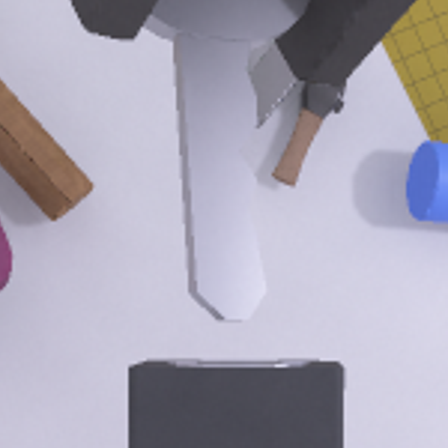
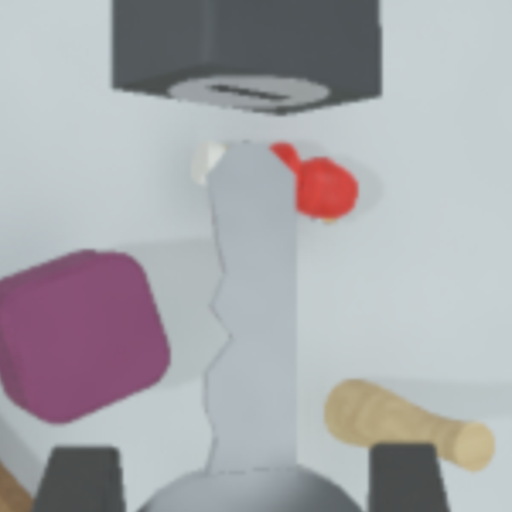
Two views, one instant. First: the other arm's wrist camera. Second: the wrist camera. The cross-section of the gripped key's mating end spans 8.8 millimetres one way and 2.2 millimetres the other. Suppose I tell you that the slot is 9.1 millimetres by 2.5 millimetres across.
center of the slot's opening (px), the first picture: (239, 363)
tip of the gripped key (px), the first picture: (233, 320)
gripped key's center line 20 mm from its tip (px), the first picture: (220, 135)
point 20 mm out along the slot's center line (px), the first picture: (239, 174)
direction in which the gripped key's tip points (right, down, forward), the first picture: [0.07, 1.00, -0.04]
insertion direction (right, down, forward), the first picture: [0.00, 1.00, 0.03]
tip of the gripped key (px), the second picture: (246, 144)
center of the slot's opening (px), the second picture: (249, 92)
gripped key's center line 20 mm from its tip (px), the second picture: (247, 358)
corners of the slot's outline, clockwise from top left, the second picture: (202, 87), (219, 83), (294, 96), (276, 100)
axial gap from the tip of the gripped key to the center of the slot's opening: 4.6 mm
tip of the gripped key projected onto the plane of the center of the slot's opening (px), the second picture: (247, 95)
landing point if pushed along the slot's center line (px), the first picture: (233, 363)
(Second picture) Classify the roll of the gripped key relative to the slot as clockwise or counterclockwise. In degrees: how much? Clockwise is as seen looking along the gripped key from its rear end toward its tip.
28° counterclockwise
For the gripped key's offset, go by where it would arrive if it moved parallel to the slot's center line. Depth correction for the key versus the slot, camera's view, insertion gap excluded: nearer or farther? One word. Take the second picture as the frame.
nearer
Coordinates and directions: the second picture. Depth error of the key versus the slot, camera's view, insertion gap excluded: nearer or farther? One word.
farther
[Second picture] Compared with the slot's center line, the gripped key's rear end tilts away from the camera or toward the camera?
away
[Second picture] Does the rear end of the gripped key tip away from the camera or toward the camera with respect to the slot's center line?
away
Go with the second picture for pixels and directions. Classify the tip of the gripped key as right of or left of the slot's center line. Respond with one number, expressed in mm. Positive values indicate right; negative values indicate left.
-0.2
